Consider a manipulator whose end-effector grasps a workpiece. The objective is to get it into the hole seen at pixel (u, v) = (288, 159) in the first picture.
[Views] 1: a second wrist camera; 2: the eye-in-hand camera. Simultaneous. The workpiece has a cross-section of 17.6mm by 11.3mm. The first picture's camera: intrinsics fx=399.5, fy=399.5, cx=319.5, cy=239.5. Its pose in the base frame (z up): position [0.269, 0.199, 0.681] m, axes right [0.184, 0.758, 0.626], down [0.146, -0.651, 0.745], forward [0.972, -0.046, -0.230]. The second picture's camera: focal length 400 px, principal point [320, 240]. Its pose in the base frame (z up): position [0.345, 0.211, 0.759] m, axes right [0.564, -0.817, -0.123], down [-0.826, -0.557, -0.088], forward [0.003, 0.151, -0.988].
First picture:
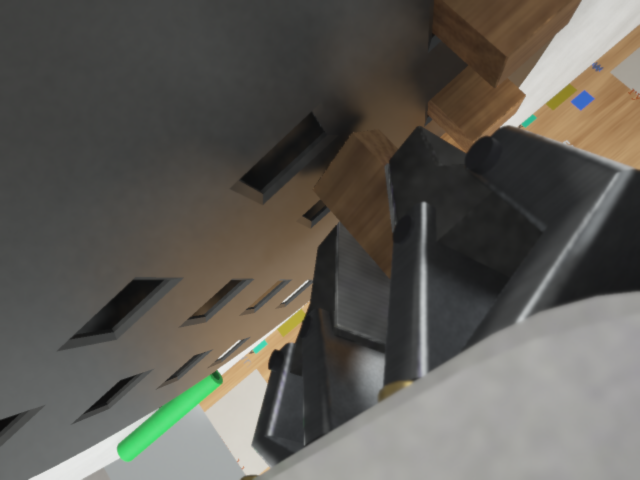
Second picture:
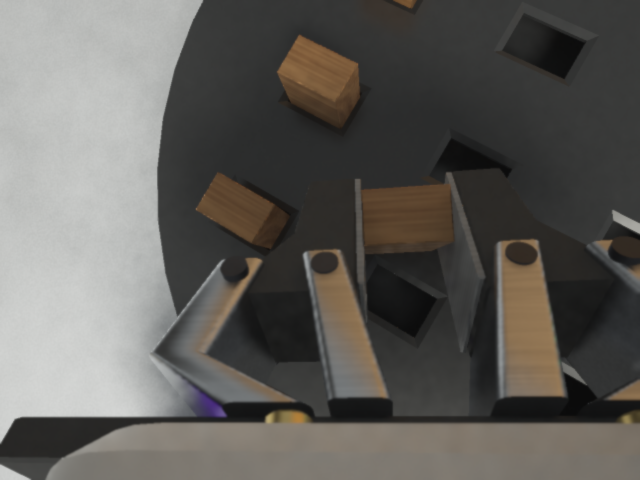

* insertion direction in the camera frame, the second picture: [0.12, 0.09, 0.99]
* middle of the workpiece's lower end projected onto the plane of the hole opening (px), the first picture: [339, 153]
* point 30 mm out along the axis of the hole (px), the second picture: [405, 310]
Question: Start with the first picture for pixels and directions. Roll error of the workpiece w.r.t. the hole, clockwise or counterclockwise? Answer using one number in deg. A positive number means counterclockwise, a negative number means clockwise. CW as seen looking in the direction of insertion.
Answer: +33
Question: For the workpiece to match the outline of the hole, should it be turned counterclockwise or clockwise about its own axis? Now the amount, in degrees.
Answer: clockwise, 33°
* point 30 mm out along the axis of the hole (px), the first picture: [388, 274]
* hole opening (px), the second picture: [396, 300]
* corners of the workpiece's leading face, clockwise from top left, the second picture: [363, 213], [427, 209], [430, 251], [365, 254]
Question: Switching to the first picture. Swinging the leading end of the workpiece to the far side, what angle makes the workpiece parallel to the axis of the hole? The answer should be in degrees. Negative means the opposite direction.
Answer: 0
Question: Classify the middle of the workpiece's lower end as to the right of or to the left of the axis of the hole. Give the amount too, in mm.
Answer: right, 9.1 mm
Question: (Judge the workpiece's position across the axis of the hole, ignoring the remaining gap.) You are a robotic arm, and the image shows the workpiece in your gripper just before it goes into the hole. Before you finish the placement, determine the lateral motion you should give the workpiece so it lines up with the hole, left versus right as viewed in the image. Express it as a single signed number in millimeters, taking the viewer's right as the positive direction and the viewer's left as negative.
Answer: -9.1 mm
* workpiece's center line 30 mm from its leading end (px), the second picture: [406, 215]
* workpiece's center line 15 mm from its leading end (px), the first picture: [386, 205]
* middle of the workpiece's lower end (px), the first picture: [344, 159]
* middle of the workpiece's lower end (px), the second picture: [396, 232]
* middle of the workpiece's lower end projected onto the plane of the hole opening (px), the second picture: [395, 232]
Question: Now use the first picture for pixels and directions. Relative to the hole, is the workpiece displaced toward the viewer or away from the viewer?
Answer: Away from the viewer
